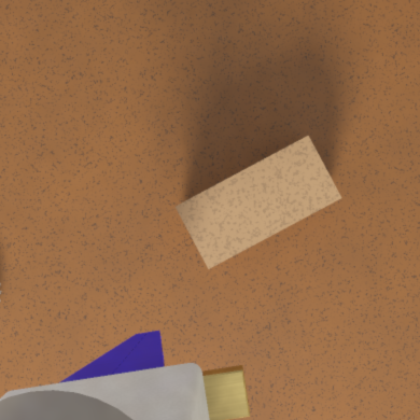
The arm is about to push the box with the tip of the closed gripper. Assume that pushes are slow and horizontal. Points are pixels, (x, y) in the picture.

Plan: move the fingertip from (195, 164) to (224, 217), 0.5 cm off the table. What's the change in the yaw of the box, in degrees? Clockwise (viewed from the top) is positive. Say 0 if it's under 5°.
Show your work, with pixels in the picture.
In the picture, it goes mostly down.
The center of mass is at (257, 200).
The push's line passes left of the center of mass.
Pushing down, left of the center of mass, turns it counterclockwise.
Answer: -31
